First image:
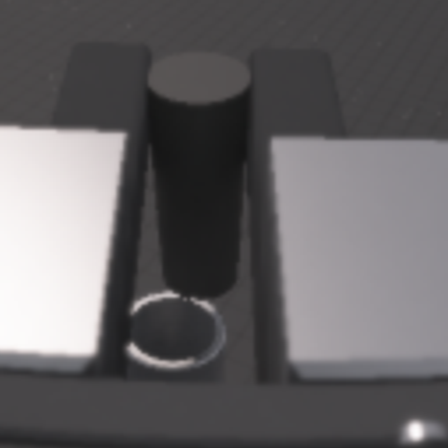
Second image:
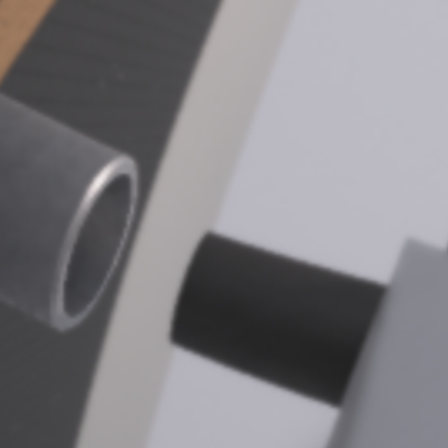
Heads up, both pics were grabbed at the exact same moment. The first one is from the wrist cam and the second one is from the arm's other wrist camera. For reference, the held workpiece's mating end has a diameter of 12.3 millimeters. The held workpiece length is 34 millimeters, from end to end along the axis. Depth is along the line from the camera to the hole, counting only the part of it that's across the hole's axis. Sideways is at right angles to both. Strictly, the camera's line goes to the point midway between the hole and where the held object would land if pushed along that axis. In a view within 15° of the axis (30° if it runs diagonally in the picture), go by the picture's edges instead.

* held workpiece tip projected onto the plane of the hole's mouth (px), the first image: [199, 310]
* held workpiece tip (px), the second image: [190, 287]
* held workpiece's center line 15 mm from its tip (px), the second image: [351, 343]
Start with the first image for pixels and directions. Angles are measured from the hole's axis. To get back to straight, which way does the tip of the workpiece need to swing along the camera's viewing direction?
Away from the camera
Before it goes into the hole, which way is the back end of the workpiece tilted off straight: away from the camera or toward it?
The back end is tilted 2° away from the camera.
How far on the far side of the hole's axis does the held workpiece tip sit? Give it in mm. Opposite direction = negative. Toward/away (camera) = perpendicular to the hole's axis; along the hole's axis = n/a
4.0
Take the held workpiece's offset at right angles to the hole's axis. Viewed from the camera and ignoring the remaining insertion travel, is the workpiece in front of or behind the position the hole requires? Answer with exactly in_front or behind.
behind
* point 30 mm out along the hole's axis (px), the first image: [173, 170]
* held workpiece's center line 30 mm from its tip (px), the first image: [198, 101]
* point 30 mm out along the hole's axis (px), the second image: [436, 379]
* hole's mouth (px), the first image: [172, 328]
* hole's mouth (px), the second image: [99, 245]
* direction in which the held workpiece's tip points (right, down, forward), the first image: [-0.01, 0.89, 0.45]
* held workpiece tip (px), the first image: [200, 274]
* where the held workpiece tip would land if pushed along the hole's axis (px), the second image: [114, 253]
